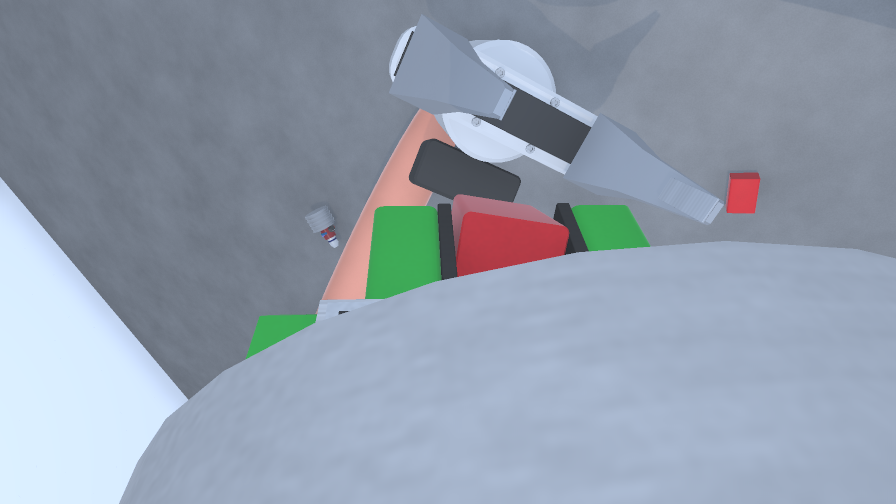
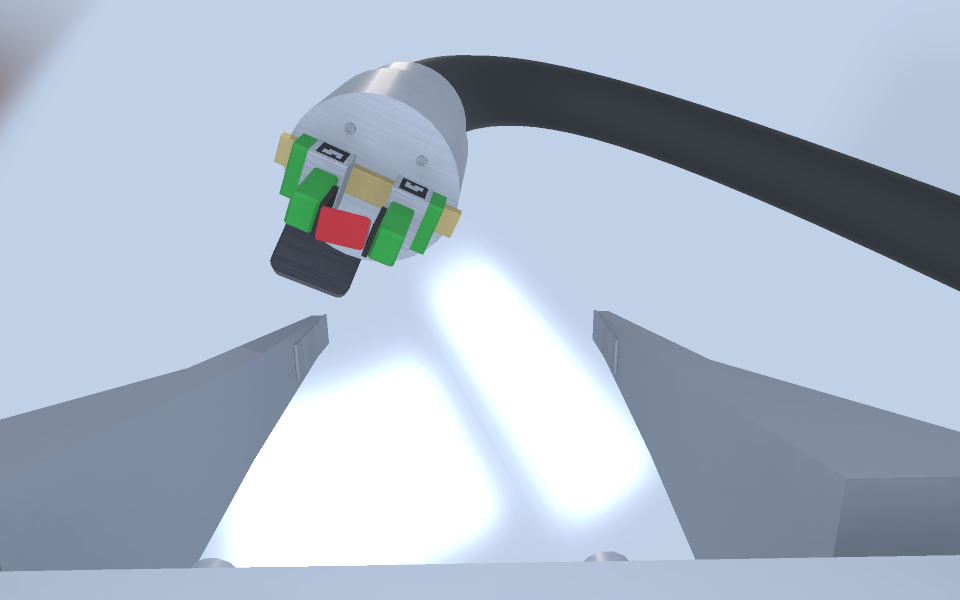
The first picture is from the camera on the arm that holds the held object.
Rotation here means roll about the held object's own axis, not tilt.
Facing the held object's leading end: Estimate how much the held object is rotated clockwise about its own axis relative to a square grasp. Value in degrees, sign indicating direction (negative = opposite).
-9
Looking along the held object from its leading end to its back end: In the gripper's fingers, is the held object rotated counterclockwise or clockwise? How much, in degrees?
9 degrees counterclockwise
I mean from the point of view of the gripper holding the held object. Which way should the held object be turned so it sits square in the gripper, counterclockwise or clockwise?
counterclockwise
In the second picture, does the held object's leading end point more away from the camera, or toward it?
toward
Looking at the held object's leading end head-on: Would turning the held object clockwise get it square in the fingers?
yes
